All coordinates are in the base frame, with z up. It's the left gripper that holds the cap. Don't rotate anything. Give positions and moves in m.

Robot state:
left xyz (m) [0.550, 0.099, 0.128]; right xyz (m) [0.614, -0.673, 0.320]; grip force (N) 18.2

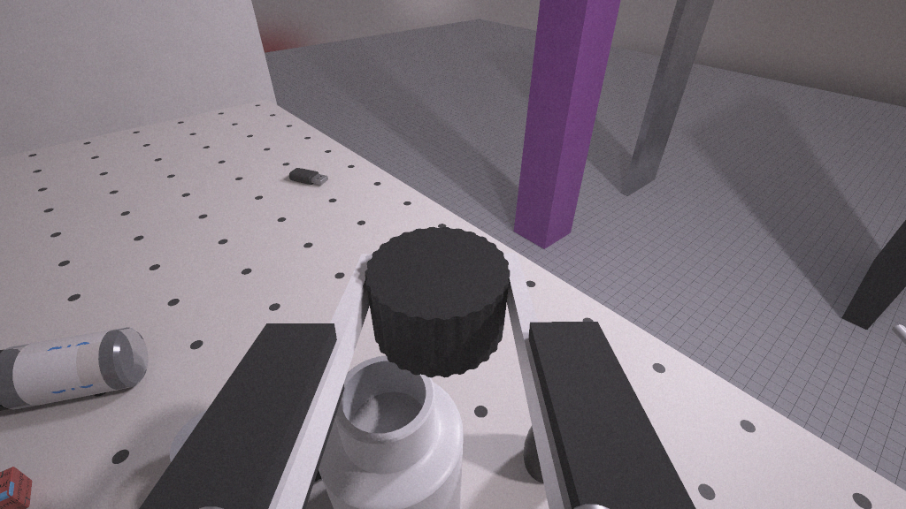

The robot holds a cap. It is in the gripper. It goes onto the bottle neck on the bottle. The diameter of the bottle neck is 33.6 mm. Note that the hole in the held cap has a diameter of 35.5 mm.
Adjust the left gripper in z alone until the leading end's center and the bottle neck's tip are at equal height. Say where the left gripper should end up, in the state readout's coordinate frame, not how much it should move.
[0.550, 0.099, 0.101]

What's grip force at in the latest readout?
18.2 N
